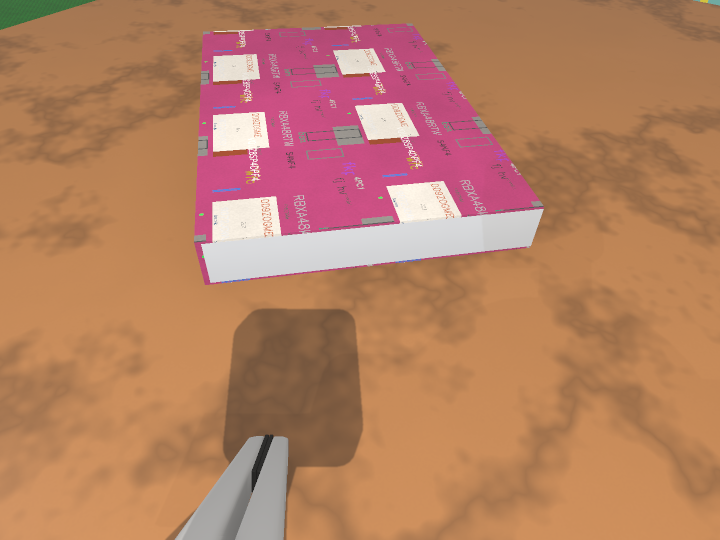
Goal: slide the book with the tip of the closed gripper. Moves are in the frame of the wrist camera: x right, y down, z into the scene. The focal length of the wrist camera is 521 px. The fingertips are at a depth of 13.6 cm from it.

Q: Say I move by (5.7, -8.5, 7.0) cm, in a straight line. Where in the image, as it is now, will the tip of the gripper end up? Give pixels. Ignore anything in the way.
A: (444, 170)

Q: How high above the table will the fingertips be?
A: 2.1 cm

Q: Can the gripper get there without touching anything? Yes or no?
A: No

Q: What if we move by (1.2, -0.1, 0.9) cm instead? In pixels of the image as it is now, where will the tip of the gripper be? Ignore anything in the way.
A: (317, 429)

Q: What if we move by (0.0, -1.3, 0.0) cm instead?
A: (271, 393)
